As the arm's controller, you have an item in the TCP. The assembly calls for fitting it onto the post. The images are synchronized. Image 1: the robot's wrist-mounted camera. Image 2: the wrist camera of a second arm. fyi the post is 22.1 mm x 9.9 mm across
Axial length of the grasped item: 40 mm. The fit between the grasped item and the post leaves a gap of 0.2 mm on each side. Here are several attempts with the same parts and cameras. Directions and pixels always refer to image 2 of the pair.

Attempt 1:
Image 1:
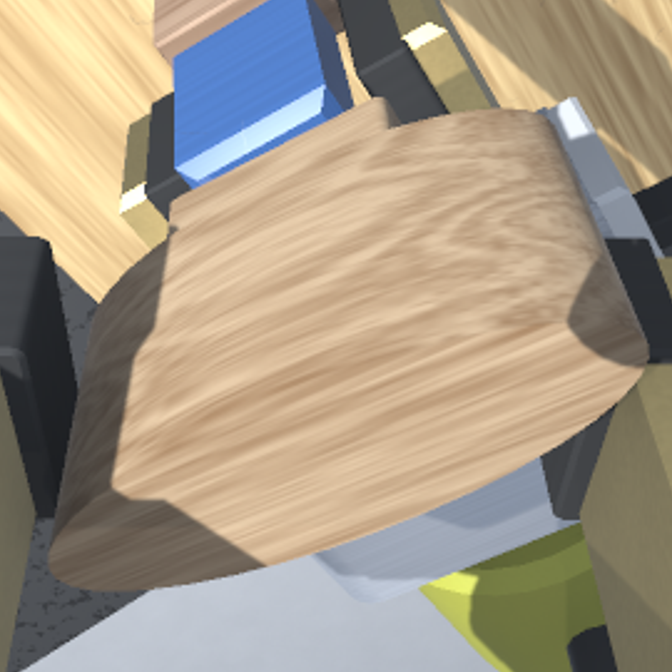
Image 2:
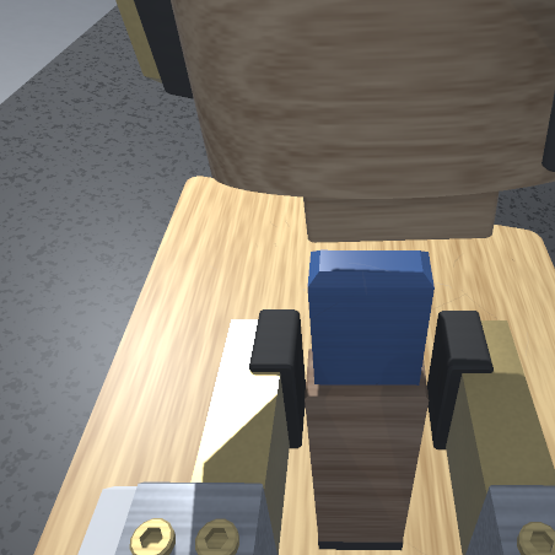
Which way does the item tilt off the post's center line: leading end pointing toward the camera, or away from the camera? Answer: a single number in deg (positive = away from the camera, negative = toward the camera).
-3

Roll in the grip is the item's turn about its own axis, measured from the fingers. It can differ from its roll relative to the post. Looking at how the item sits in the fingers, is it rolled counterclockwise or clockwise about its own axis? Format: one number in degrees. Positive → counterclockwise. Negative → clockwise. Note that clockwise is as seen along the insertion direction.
31

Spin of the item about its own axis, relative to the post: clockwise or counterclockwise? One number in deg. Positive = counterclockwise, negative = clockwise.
0
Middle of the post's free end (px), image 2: (370, 260)

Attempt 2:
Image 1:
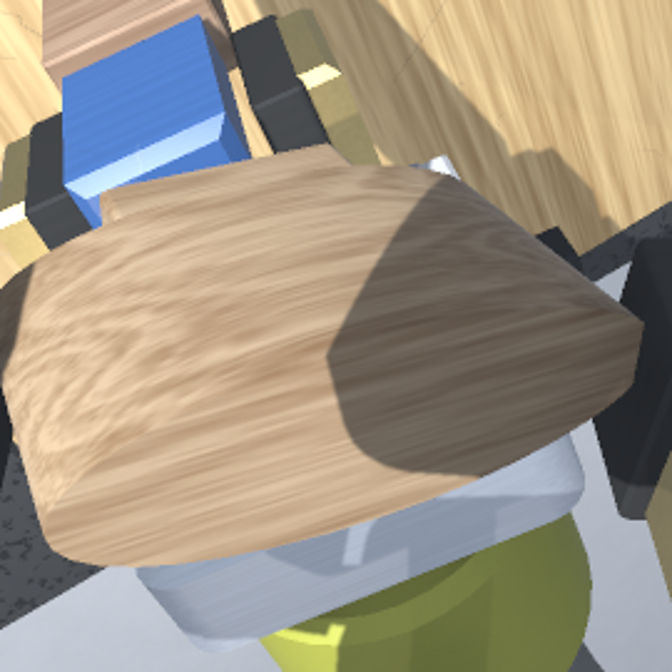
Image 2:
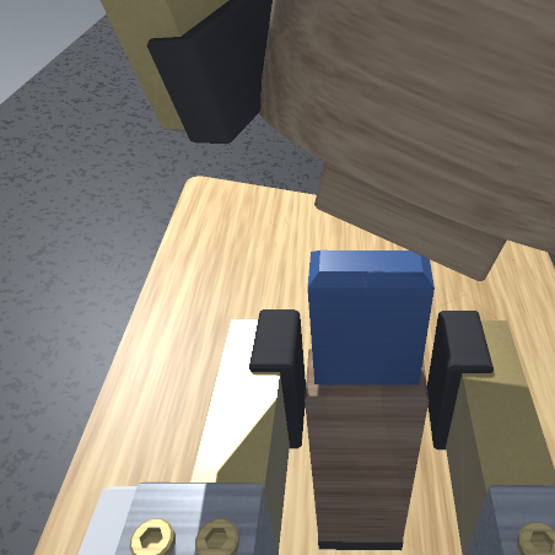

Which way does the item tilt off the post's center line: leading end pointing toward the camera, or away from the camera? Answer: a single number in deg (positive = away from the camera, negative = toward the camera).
-4

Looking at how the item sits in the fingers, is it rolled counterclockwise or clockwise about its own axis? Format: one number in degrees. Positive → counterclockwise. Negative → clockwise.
3

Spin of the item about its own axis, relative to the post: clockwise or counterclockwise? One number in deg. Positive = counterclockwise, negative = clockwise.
-22

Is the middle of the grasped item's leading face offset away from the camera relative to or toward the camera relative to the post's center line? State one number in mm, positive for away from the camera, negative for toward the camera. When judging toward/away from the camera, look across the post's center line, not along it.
-1.5
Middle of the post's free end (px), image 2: (370, 260)

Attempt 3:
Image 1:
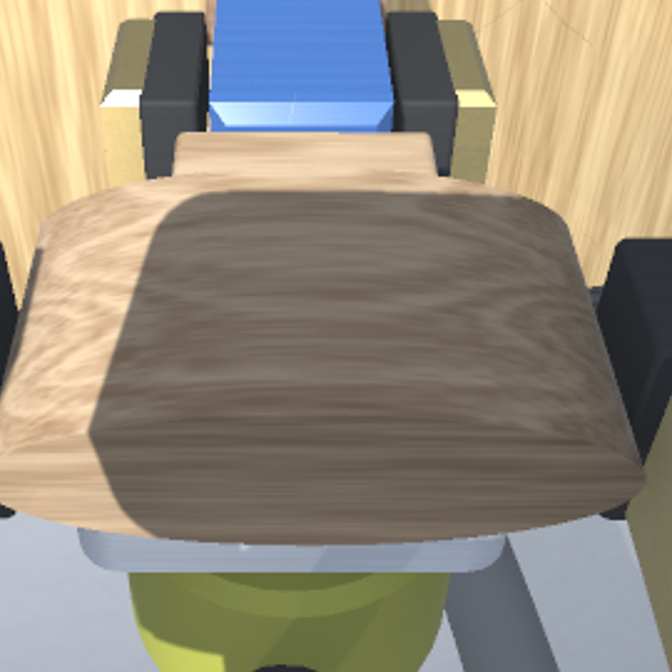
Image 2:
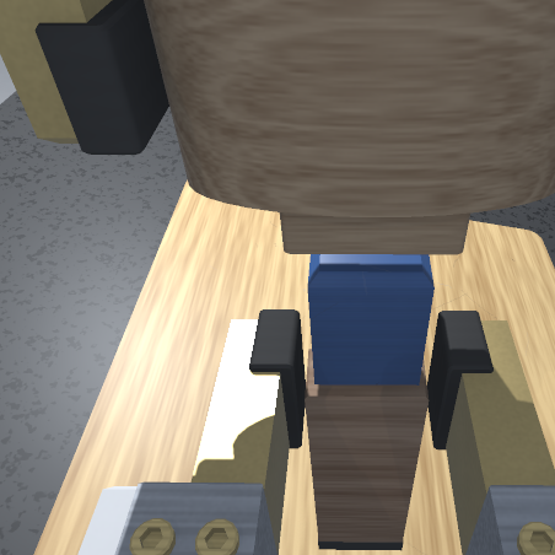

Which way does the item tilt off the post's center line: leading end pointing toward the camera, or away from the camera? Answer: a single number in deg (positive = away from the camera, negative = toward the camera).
0

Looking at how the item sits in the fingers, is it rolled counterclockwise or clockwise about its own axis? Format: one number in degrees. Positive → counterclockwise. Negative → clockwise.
0

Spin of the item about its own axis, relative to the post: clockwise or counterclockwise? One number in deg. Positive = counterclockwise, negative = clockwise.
0

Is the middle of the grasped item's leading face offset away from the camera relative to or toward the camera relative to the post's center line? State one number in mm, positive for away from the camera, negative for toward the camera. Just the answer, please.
0.0
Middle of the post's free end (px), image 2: (370, 260)

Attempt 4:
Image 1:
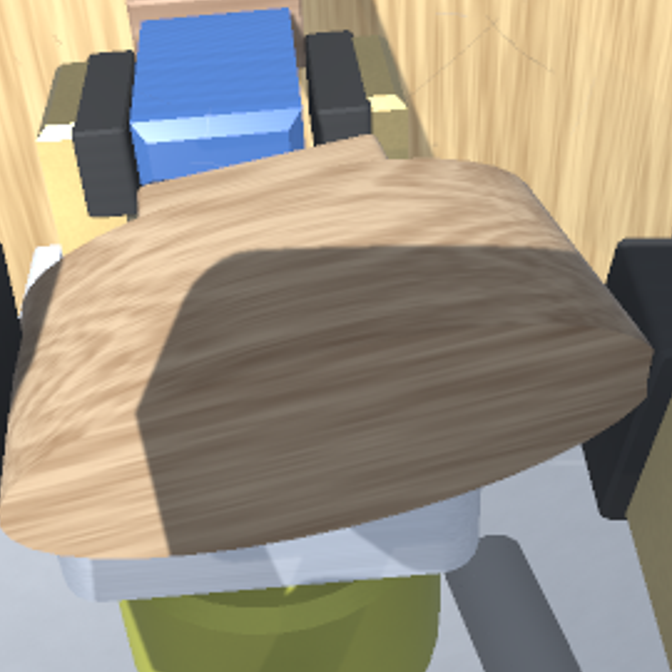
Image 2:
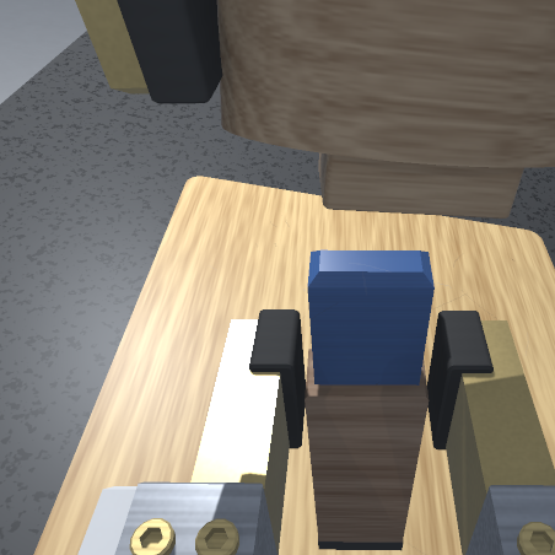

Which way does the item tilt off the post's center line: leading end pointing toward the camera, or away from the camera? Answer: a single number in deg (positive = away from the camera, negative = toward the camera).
-9

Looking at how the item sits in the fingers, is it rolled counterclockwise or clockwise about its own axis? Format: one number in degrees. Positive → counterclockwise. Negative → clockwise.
11

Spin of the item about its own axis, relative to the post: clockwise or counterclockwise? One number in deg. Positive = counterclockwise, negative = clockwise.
5

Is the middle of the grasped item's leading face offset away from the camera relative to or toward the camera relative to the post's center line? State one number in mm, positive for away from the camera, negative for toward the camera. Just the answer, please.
0.7
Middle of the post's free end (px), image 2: (370, 260)

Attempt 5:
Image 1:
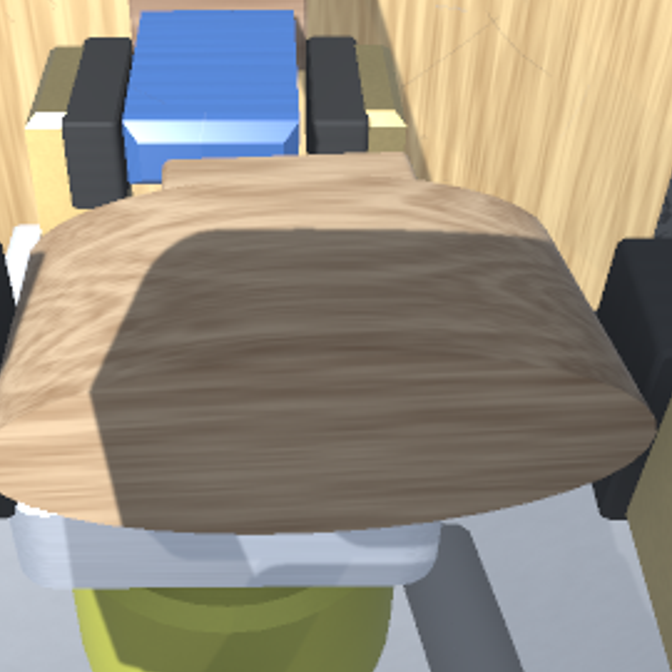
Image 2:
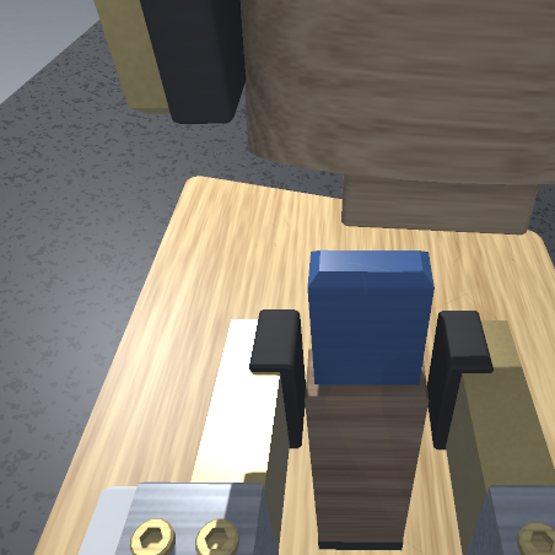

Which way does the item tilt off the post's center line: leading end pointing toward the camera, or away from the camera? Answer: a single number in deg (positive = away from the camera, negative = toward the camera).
-10

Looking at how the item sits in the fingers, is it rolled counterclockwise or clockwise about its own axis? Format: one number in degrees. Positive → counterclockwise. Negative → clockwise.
0

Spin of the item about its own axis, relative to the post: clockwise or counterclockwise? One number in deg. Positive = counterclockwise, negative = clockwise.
0

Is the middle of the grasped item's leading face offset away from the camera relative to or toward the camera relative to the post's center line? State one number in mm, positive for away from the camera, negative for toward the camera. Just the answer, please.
1.3
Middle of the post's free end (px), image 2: (370, 260)
